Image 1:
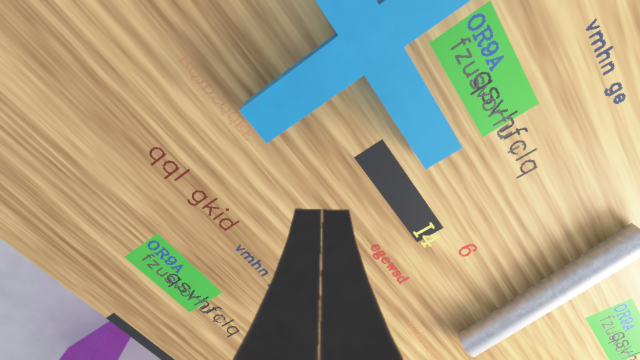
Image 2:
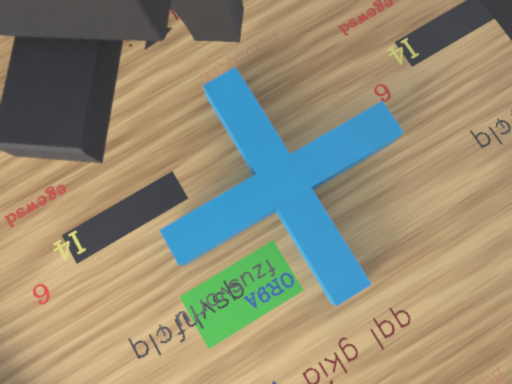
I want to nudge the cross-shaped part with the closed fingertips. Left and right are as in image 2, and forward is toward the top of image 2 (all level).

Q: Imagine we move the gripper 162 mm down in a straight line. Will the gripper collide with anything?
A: Yes
